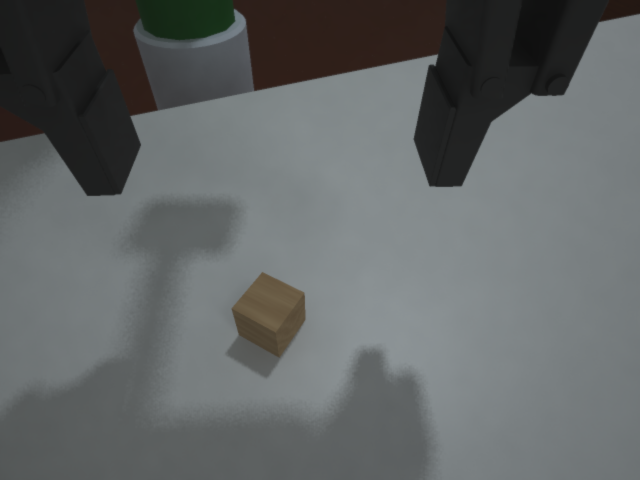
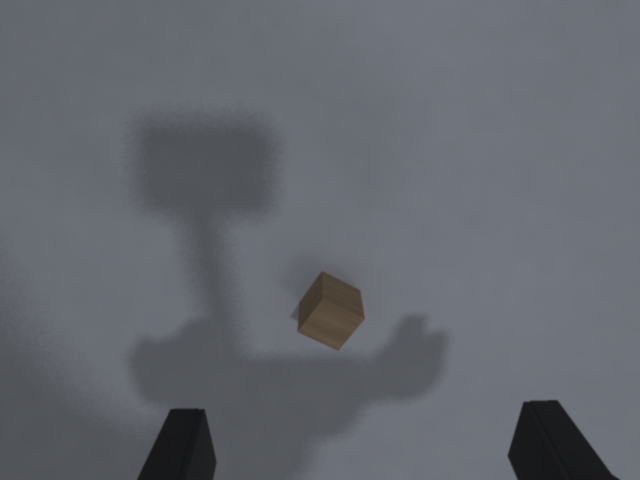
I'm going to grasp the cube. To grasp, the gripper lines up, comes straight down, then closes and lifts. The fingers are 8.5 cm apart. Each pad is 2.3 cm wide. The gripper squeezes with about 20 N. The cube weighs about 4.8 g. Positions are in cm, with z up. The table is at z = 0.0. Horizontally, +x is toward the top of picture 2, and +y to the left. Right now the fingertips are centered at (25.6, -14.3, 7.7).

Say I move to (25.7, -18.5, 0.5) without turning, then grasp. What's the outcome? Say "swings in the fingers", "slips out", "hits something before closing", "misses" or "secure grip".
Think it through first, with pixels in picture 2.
Open fingertips: (344, 286) and (542, 281)
Their height above the table: 0.5 cm
Way in: a finger hits the cube at (346, 309).
Answer: hits something before closing

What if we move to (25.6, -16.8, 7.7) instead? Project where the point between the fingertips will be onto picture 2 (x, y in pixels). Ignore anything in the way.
(451, 432)

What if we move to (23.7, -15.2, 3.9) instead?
(374, 377)

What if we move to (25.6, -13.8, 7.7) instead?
(342, 432)
